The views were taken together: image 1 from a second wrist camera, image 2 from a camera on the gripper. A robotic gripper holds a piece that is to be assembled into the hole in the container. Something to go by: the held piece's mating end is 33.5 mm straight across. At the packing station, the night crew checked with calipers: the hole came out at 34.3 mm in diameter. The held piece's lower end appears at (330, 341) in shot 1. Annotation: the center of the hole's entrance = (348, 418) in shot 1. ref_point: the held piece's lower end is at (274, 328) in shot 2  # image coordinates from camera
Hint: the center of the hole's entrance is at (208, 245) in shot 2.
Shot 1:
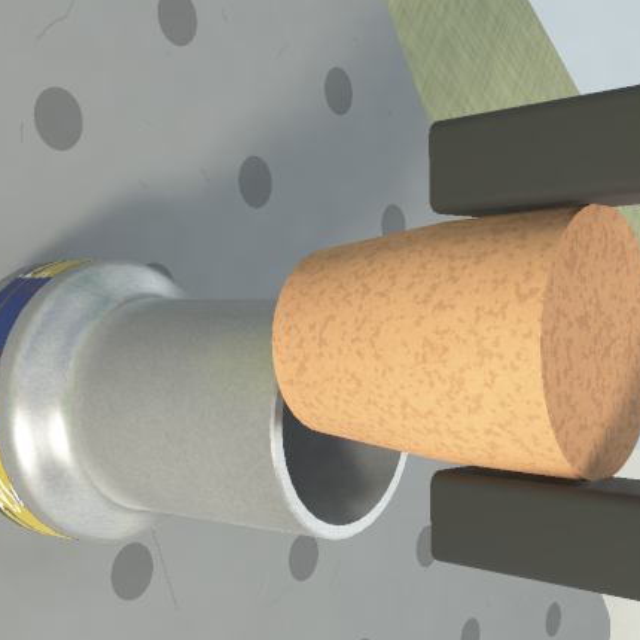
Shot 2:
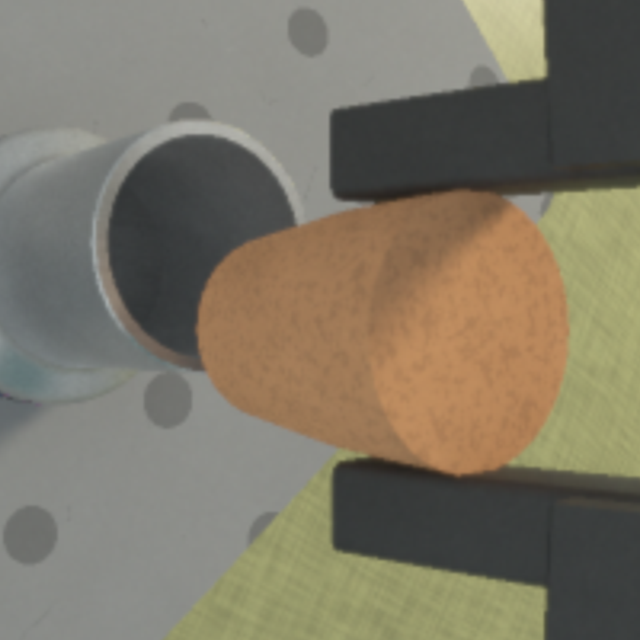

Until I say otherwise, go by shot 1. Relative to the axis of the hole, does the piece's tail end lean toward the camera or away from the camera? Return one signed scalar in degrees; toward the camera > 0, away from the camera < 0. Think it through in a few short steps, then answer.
Leading end at (330, 341)
30 mm back along its center line: (508, 342)
If it were straight, that would be at (508, 345)
The difference has a component of 0.7 px toward the camera
At about 3.5 px/mm, that's 0.7 / 3.5 = 0.2 mm
Its tail end leans asin(0.2 / 30) = 0° that way
Final answer: 0

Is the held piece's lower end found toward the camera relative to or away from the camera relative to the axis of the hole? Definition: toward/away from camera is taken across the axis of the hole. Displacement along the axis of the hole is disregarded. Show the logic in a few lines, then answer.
Shot 1: leading end at (330, 341), hole at (348, 418)
Shot 2: leading end at (274, 328), hole at (208, 245)
Let g be the gap along the axis, d the offset away from shot 1's camera, and s the offset downward in shot 1
s ≈ -11.9 mm
In shot 1 it looks -3.7 mm out along the axis: 0.82 g + 0.58 d + 0.02 s = -3.7
In shot 2 it looks 8.4 mm out along the axis: 0.53 g - 0.83 d + 0.17 s = 8.4
Solving: g = 3.2 mm, d = -10.5 mm
Final answer: Toward

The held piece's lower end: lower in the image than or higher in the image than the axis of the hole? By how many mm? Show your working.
Leading end at (330, 341), hole at (348, 418)
Gap along the axis ≈ 3.3 mm
Pushed straight in, it lands at (313, 340)
Its miss has a component of 76.0 px up in the image
Scale that way ≈ 6.38 px/mm
Offset = 76.0 / 6.38 = 11.9 mm
Final answer: Higher, 11.9 mm
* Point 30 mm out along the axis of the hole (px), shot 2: (330, 230)
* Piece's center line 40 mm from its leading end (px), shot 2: (457, 331)
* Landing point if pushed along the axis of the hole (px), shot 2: (262, 328)

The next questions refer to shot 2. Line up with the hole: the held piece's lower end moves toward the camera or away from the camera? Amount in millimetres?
Toward, 8.9 mm
